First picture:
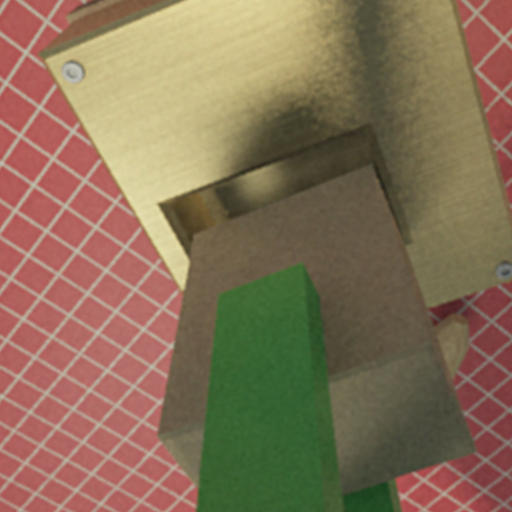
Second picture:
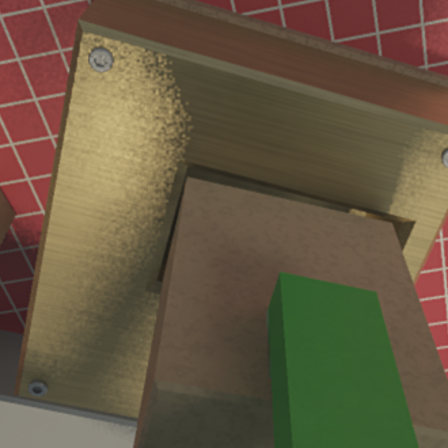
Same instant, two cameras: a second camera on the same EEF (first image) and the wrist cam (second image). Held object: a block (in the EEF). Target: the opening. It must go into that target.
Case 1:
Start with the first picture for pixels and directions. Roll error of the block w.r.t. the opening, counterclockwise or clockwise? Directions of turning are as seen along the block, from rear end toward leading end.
Counterclockwise

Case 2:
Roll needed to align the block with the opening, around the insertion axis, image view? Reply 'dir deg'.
cw 2

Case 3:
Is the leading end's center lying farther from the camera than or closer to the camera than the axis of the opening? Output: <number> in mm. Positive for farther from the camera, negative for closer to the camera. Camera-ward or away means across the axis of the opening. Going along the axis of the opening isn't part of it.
3

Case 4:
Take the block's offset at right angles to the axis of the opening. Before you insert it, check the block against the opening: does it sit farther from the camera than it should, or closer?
Farther

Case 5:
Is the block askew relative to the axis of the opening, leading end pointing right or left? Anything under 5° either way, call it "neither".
neither
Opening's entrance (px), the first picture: [288, 223]
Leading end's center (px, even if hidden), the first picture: [302, 241]
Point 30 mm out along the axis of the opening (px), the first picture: [293, 302]
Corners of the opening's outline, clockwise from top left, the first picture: [168, 207], [365, 133], [403, 238], [221, 302]
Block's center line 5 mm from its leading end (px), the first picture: [303, 253]
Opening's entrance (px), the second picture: [278, 256]
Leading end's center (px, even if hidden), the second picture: [276, 248]
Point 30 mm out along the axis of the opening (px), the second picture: [284, 346]
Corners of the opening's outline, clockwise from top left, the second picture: [186, 171], [404, 226], [357, 331], [155, 286]
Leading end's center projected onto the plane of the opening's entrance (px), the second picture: [275, 240]
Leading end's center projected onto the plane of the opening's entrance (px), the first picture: [301, 233]

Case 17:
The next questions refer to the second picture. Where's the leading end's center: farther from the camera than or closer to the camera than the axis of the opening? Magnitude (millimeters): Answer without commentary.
Closer, 4 mm

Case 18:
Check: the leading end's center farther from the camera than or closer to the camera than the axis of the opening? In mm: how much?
Closer, 4 mm
